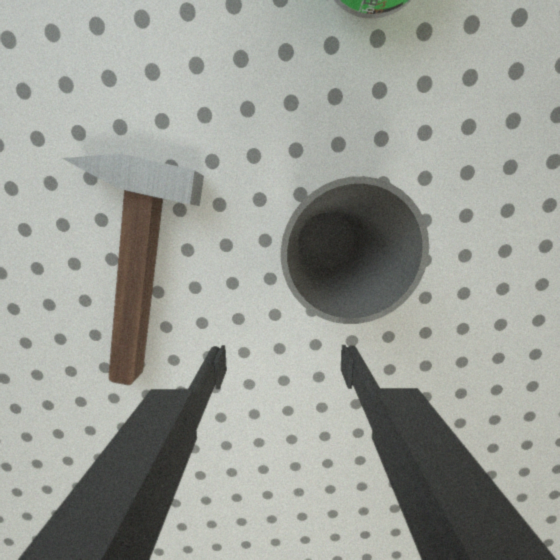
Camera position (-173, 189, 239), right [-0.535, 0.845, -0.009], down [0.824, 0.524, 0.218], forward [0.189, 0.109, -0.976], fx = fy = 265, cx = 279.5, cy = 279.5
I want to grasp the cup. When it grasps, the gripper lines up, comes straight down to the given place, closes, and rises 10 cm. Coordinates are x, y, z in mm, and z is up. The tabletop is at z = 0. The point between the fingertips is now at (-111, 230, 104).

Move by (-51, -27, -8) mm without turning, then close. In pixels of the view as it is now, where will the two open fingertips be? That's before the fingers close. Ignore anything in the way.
(232, 254) and (350, 253)

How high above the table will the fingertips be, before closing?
96 mm

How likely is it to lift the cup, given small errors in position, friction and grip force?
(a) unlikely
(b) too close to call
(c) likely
b
